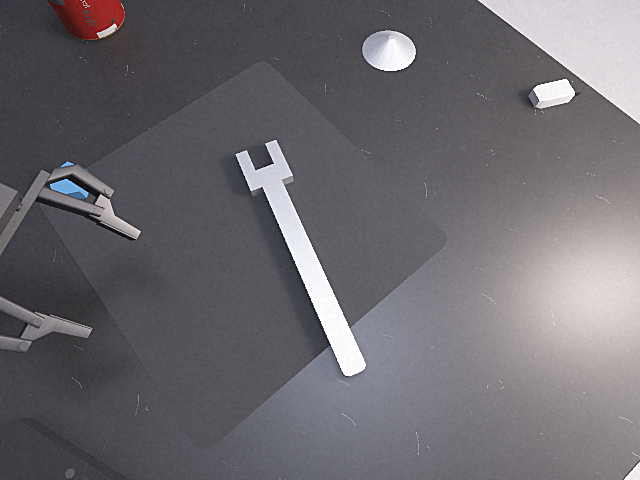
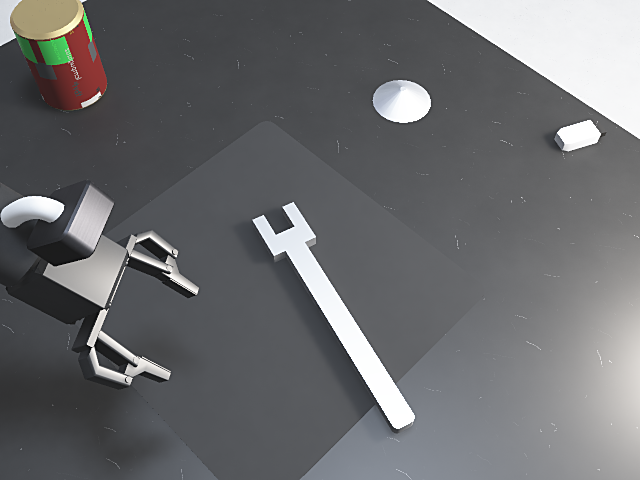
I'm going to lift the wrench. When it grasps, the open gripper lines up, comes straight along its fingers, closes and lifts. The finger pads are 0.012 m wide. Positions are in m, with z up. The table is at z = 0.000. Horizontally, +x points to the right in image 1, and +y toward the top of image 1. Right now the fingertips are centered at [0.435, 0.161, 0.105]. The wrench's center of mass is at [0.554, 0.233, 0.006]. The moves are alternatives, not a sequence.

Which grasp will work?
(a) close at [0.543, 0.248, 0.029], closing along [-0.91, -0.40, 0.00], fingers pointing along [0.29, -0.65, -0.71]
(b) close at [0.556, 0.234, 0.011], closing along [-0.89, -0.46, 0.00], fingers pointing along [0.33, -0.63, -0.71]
(b)

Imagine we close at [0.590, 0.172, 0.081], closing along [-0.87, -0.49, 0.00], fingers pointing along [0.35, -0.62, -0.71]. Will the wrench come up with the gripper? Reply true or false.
false

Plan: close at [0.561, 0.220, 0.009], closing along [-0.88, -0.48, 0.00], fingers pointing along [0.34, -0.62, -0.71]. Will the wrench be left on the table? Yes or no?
No

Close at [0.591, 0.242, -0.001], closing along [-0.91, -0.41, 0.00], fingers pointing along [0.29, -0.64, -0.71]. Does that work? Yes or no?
No

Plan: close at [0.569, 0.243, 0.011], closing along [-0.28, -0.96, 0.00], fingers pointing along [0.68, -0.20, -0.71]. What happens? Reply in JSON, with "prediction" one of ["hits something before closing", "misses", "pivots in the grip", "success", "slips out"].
{"prediction": "hits something before closing"}

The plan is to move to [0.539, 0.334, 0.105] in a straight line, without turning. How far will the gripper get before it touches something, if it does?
All the way

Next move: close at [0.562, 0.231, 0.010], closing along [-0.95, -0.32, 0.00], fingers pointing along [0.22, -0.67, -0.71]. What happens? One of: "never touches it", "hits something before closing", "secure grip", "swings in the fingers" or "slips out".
secure grip

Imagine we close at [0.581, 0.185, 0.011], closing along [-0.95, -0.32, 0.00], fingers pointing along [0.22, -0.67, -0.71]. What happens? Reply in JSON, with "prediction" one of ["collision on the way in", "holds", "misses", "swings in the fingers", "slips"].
{"prediction": "swings in the fingers"}

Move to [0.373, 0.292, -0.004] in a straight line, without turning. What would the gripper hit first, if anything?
The table

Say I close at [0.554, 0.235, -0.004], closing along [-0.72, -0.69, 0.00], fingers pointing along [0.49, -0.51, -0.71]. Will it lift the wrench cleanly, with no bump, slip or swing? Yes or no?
No
